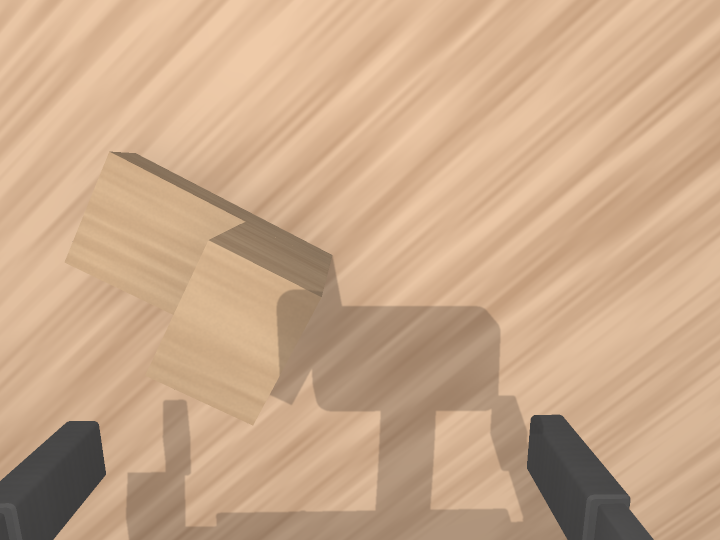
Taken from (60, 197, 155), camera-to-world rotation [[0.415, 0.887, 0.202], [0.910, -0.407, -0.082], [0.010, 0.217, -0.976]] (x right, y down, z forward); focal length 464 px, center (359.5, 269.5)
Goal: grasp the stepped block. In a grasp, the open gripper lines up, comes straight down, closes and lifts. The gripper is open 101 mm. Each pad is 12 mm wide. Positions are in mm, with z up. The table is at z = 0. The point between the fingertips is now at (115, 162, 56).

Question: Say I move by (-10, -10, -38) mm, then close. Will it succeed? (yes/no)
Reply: no

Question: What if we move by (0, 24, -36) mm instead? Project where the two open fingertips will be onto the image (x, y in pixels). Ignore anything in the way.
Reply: (233, 349) and (560, 345)
